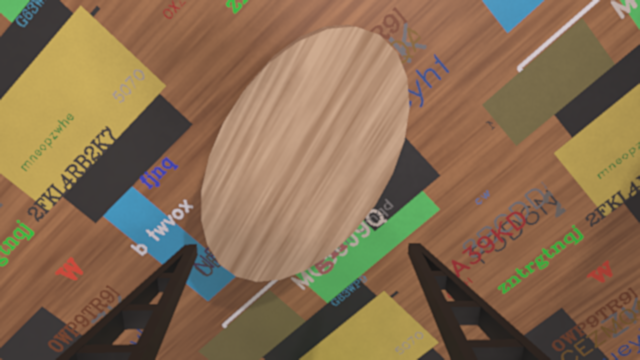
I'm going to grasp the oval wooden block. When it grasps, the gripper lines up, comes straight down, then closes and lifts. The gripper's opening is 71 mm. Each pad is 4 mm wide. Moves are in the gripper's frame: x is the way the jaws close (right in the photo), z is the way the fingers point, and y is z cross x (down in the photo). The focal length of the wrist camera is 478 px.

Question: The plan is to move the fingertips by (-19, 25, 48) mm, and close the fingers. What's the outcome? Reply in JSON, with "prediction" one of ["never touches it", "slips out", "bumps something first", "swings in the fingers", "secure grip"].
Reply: {"prediction": "slips out"}
